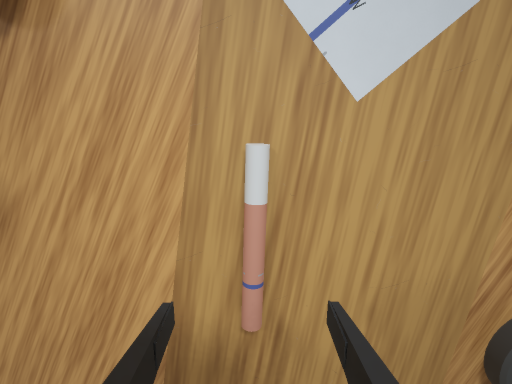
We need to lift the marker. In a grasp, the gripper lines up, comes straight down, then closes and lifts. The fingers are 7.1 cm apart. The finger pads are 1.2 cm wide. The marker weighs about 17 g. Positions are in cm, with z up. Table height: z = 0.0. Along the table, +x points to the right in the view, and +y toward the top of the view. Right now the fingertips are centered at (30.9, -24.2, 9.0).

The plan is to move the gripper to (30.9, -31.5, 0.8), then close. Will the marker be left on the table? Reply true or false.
false

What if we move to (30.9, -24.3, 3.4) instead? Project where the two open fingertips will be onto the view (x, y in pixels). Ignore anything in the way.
(195, 259) and (306, 258)
